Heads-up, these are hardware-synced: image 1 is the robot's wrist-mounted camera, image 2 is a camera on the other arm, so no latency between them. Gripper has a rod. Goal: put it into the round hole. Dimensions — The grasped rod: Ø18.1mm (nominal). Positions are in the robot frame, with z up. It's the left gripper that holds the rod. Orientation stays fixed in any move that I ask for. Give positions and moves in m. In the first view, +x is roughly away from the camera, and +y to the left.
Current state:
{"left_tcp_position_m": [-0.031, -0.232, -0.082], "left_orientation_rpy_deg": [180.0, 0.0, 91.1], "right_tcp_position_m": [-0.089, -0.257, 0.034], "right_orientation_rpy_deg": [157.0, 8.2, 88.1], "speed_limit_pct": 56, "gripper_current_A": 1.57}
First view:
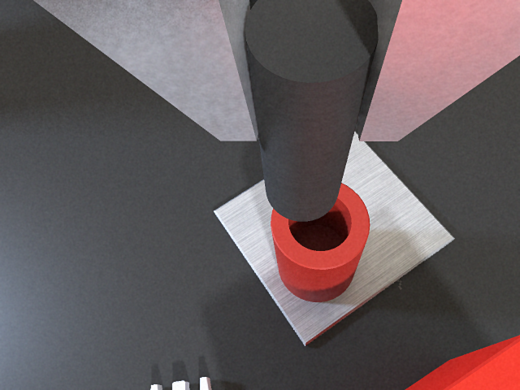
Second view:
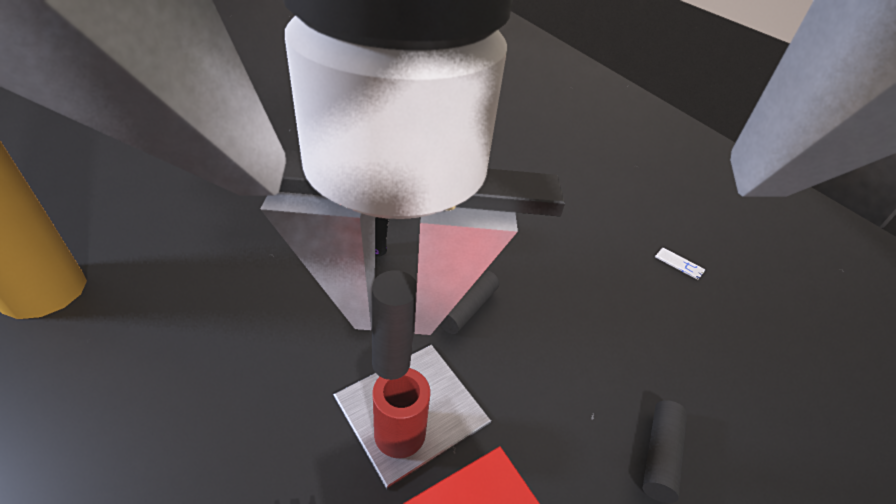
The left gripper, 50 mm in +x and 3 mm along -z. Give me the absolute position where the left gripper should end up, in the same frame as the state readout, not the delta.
[0.019, -0.232, -0.085]
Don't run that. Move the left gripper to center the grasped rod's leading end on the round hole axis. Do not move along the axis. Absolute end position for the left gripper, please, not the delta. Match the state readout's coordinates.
[-0.029, -0.237, -0.082]
